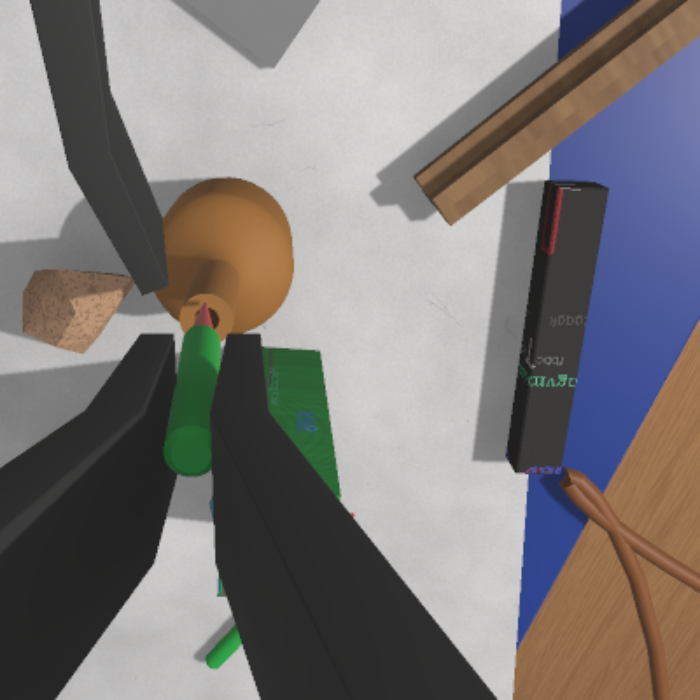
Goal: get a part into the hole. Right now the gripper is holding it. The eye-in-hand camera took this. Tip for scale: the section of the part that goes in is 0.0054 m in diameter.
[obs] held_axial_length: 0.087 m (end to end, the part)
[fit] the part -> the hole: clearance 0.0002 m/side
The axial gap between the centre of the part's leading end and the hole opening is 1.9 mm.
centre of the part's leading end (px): (204, 305)
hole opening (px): (206, 319)
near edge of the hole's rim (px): (209, 308)
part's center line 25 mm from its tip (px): (202, 332)
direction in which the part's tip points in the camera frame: [-0.07, -0.29, 0.95]
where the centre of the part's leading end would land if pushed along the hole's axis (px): (205, 302)
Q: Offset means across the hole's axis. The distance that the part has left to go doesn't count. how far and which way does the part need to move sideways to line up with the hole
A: 1 mm right
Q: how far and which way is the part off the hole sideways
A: 1 mm left
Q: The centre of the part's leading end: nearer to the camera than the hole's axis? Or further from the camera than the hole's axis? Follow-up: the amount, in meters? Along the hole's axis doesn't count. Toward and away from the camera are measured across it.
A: nearer, 0.004 m
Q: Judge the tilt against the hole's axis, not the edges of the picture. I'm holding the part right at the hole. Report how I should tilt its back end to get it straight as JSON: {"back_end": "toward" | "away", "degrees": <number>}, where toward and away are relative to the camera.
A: {"back_end": "away", "degrees": 5.1}
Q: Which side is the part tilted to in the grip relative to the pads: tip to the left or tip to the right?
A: left
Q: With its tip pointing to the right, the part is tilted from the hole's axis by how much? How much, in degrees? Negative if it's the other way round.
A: -2.4
